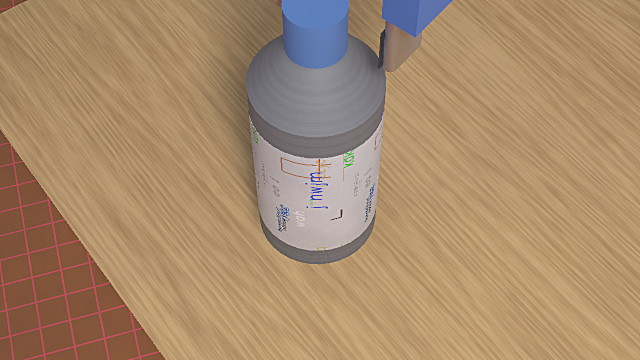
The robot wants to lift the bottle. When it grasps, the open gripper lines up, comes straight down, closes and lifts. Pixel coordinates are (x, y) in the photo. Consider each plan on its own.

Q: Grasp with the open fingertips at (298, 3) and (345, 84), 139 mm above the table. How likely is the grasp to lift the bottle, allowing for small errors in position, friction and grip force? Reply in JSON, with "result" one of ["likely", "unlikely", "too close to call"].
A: {"result": "likely"}

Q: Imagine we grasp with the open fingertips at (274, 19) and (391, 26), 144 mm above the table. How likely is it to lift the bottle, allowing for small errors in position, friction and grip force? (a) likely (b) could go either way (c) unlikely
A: a
